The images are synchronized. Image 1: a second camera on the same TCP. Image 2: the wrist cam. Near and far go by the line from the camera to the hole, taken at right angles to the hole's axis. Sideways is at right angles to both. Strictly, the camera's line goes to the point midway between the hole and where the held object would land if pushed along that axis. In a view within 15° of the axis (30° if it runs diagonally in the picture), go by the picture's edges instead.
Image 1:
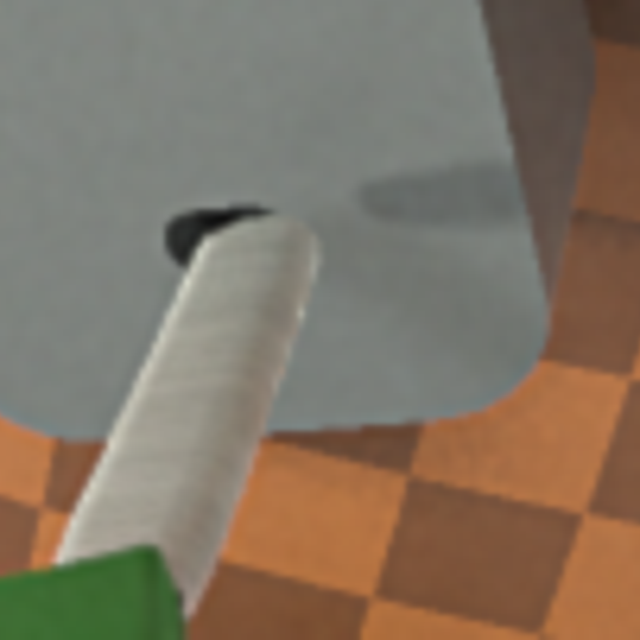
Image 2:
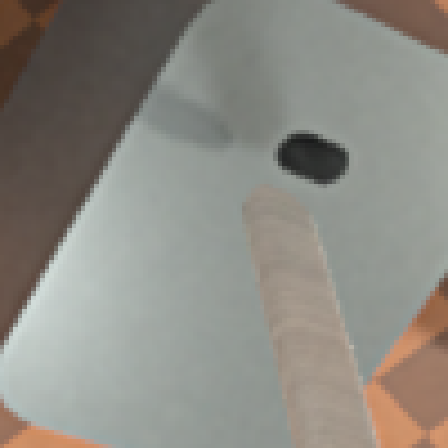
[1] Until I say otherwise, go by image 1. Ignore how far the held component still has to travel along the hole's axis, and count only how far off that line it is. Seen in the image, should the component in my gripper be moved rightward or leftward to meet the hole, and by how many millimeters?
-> Leftward, 2.7 mm
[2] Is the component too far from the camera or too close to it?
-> Too close to the camera, by 6.9 mm.
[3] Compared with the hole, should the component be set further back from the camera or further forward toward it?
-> Further back
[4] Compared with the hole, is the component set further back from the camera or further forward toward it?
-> Further forward
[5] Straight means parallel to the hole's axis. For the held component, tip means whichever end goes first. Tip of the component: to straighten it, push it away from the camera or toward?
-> Toward
